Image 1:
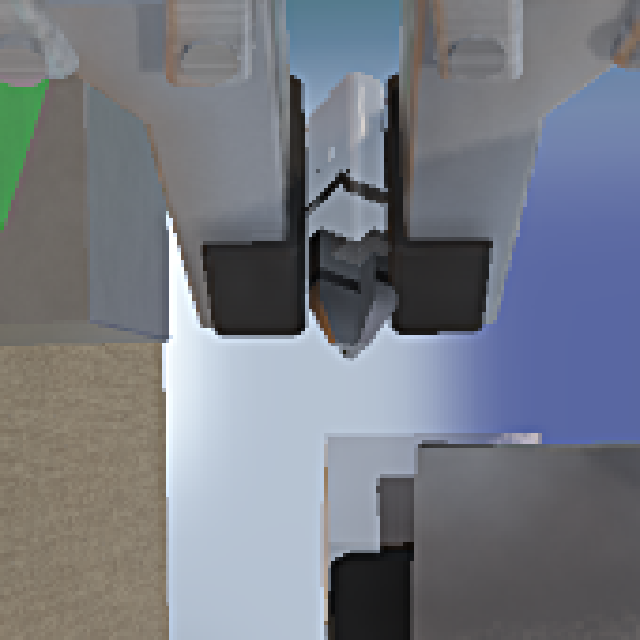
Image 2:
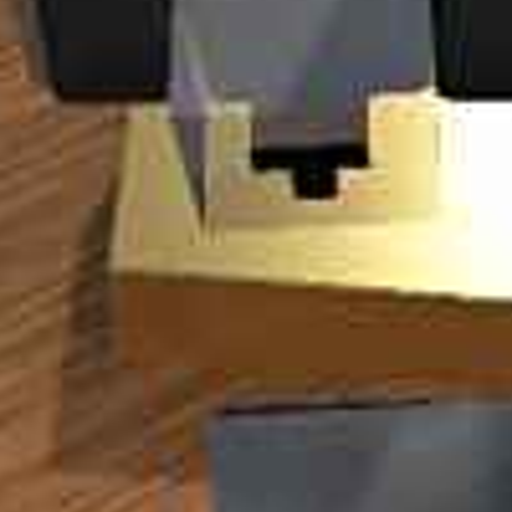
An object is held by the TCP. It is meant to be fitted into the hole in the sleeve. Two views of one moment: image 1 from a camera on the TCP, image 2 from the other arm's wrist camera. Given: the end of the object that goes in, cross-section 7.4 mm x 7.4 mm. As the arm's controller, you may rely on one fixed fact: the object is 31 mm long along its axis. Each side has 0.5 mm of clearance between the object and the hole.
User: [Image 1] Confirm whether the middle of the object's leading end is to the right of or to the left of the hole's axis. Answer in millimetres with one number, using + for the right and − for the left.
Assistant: -7
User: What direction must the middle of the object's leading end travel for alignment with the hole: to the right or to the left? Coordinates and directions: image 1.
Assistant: Right
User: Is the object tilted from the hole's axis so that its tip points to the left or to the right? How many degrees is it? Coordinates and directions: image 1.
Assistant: Left, 1°
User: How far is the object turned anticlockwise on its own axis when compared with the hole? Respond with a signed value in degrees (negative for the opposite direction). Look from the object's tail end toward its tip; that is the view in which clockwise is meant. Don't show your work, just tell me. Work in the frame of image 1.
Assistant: 29
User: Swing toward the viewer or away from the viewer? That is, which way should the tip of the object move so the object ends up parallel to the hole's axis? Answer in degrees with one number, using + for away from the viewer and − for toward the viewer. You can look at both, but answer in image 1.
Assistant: -1
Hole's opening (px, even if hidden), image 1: (424, 485)
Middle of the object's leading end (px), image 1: (346, 347)
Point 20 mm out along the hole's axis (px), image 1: (412, 306)
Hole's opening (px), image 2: (312, 172)
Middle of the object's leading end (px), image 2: (316, 404)
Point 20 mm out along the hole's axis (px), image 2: (315, 432)
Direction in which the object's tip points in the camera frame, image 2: [-0.02, -0.86, 0.51]
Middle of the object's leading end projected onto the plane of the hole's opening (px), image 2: (314, 212)
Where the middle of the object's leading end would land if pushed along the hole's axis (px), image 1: (352, 488)
